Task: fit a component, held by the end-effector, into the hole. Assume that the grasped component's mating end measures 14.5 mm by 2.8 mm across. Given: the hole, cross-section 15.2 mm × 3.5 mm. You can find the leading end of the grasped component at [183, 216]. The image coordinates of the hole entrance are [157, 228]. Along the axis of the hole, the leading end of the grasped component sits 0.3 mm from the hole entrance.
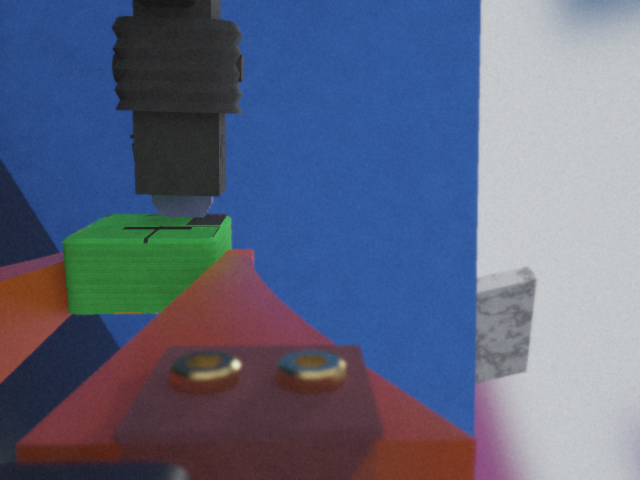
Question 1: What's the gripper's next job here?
Move the component 6 mm left and 13 mm towards the camera. Then push it straight in.
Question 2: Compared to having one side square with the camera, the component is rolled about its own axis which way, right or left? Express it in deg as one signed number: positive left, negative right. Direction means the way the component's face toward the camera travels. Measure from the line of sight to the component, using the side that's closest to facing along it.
11
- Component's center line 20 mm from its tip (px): [181, 134]
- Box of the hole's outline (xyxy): [121, 226, 193, 229]
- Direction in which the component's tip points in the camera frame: [-0.03, 0.98, 0.22]
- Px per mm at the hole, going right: 4.6
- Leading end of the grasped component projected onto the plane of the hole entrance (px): [183, 217]
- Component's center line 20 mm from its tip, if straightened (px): [179, 134]
